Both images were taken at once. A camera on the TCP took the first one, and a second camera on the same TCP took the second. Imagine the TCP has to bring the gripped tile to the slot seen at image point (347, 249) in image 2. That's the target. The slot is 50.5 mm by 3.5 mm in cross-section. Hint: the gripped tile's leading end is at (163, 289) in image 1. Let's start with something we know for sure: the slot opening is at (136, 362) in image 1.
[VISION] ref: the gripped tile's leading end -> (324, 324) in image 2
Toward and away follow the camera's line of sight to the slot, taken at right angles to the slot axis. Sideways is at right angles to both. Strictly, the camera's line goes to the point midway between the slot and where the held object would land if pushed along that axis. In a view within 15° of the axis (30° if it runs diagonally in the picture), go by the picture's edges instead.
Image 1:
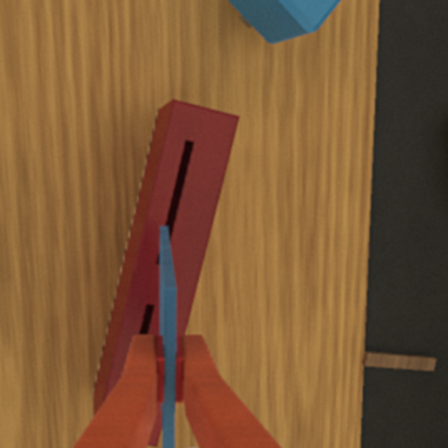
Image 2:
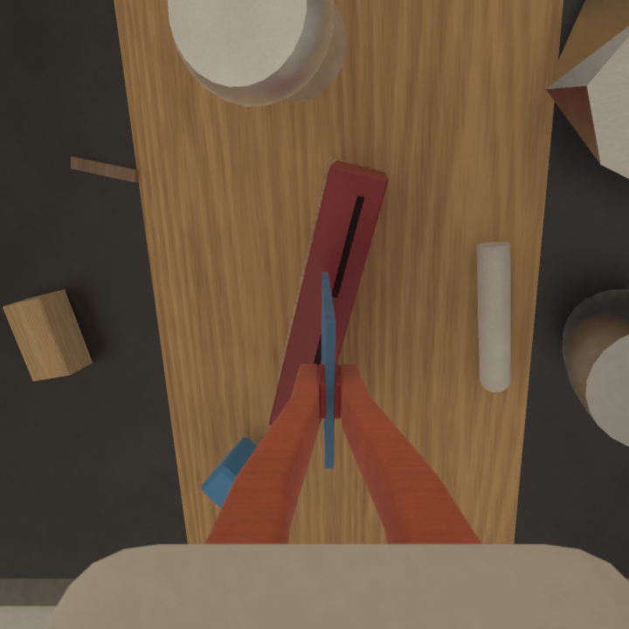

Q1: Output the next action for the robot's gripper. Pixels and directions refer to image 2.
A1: Tilt the gripped tile's rear end 5° left and 6° away from the camera, pivoting on its leading end. Roll it 14° clockwise, as seen from its rear end. Shift the gripped tile 2.9 mm right and 34.6 mm towards the camera. Then push it straight in.
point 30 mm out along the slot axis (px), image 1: (143, 389)
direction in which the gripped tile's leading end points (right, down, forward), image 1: [0.00, -0.26, 0.97]
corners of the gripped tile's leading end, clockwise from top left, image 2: (321, 272), (328, 272), (327, 373), (321, 373)
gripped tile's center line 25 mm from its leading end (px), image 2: (325, 340)
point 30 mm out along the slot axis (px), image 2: (344, 264)
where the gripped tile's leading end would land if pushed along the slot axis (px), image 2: (326, 314)
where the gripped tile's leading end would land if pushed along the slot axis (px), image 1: (159, 283)

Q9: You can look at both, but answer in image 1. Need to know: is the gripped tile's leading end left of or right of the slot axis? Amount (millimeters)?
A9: 20.3 mm right

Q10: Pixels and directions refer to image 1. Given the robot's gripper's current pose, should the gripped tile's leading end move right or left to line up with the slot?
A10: left

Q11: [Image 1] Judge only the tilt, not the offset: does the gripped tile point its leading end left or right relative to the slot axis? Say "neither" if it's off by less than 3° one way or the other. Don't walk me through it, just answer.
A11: right

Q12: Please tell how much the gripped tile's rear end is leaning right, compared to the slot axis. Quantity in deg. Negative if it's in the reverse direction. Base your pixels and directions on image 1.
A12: -7
